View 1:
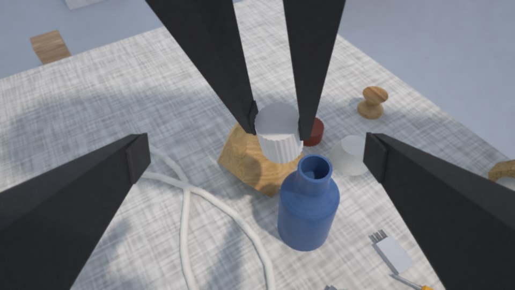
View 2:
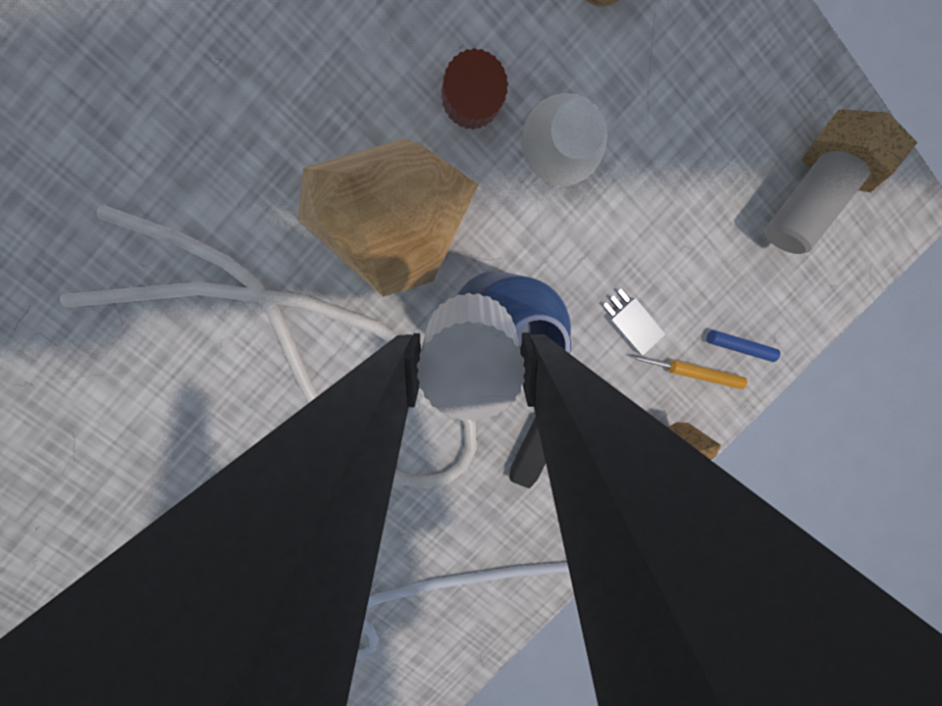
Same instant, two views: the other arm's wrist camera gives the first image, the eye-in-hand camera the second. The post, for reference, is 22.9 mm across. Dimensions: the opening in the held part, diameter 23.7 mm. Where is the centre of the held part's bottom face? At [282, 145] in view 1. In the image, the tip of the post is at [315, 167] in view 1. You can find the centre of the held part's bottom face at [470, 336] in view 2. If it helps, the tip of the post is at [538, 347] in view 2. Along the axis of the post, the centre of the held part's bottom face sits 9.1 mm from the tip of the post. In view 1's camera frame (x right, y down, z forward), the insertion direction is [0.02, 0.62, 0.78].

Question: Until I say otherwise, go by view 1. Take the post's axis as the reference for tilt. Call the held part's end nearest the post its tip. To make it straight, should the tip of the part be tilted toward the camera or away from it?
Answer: The tip should be tilted 9° toward the camera.
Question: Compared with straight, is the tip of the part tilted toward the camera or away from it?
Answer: The tip is tilted 9° away from the camera.
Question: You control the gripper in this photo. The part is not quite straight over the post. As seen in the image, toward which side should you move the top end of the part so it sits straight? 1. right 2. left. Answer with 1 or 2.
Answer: 1
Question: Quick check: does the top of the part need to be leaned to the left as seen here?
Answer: No.
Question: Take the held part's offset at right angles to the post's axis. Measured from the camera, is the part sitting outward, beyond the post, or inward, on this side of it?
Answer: Outward
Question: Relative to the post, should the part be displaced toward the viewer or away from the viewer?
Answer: Toward the viewer
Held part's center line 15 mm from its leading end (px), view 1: [279, 132]
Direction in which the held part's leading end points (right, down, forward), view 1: [0.17, 0.51, 0.84]
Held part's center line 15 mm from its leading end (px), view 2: [471, 354]
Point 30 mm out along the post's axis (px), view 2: [565, 368]
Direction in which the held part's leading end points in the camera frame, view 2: [0.00, -0.36, 0.93]
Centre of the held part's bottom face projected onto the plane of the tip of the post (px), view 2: [467, 332]
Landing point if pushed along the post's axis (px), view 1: [281, 153]
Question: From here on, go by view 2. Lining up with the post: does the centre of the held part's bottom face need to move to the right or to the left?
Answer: Right
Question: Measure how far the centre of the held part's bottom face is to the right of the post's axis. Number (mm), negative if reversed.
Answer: -23.8
